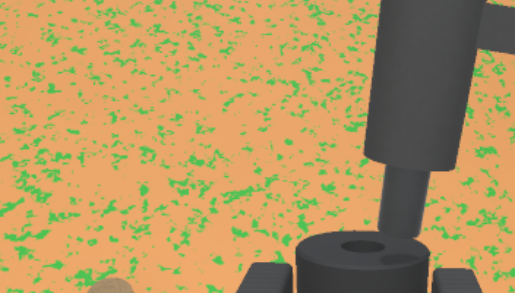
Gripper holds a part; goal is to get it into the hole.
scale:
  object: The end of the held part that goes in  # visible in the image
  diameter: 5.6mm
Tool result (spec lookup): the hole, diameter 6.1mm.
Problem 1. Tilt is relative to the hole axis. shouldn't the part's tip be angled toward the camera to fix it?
yes
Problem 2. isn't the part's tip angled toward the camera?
no
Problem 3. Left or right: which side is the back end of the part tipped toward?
Right
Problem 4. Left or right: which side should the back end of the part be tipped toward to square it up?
Left
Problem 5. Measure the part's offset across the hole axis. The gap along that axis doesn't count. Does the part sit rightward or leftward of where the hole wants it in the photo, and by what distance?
Rightward, 4.6 mm
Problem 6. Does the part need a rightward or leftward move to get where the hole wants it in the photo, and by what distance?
Leftward, 4.6 mm
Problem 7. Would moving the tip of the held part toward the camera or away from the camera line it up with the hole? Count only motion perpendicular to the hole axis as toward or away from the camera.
away
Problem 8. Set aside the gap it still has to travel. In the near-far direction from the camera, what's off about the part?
It's too near the camera.
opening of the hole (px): [363, 246]
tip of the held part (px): [398, 231]
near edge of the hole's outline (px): [362, 252]
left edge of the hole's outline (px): [340, 245]
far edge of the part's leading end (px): [398, 225]
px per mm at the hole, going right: 7.4
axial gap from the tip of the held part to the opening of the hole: 3.1 mm
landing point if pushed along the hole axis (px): [397, 255]
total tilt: 7 degrees
